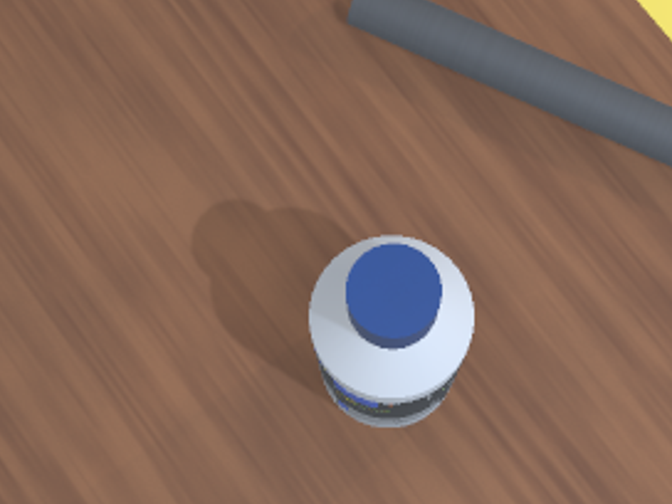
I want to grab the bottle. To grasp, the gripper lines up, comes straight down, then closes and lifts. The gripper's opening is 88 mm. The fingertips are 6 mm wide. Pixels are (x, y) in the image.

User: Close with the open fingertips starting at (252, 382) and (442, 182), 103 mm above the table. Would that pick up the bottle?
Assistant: No
